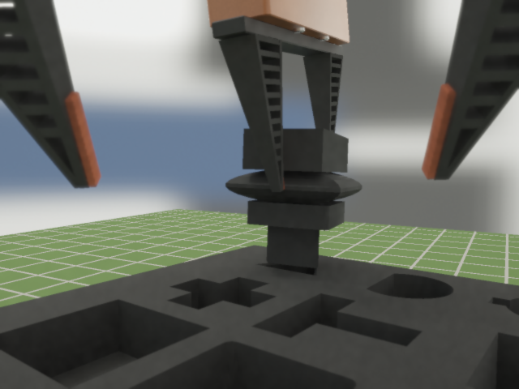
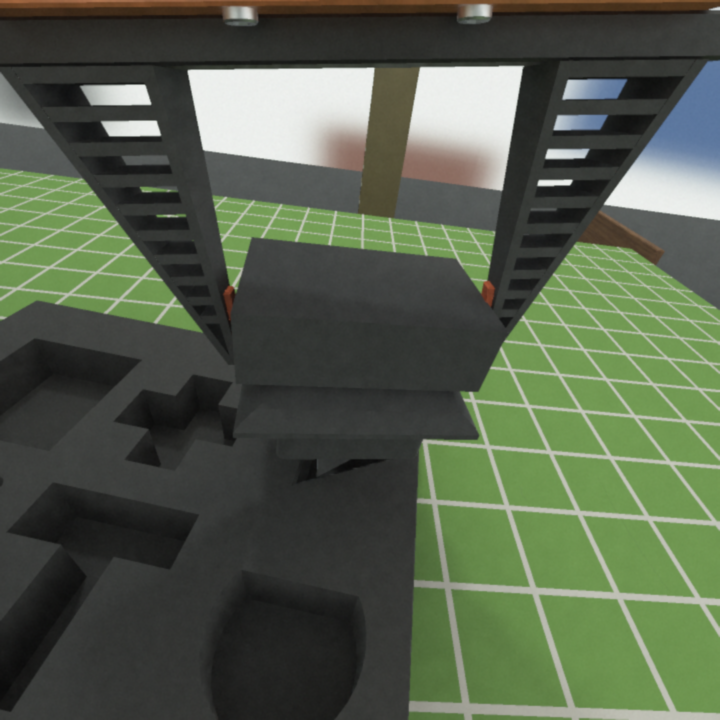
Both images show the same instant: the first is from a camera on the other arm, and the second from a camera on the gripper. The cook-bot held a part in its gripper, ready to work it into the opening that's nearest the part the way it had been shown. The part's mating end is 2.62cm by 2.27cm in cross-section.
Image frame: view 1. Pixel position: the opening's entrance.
(295, 265)
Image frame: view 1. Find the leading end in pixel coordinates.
(296, 262)
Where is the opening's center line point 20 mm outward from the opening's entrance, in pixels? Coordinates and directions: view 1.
(296, 226)
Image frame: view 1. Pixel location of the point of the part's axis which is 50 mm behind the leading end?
(299, 163)
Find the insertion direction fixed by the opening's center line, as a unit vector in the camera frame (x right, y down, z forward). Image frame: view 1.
[-0.01, 1.00, 0.05]
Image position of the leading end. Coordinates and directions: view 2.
(336, 445)
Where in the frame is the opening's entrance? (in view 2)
(335, 447)
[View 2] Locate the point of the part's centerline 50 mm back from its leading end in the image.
(358, 329)
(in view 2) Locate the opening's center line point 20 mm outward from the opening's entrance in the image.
(340, 408)
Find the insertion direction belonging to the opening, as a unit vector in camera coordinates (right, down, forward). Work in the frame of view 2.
[-0.12, 0.77, 0.62]
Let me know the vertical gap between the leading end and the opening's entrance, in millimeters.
1 mm
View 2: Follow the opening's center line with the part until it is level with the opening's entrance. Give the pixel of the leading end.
(336, 447)
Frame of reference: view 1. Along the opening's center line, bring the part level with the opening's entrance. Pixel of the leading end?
(296, 265)
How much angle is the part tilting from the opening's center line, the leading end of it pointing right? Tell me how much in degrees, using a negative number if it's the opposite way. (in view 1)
-1.4
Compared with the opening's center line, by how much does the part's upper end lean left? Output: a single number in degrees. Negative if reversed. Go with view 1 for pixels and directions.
-1.4
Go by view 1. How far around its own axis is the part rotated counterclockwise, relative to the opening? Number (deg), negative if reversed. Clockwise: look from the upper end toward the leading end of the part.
+15.6
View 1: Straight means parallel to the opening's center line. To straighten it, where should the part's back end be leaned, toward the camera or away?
It should be leaned toward the camera.
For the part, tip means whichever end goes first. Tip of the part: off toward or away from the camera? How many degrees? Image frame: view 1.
Toward, 1.6°
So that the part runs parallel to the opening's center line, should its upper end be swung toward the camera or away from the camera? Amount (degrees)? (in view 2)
Away, 0.6°
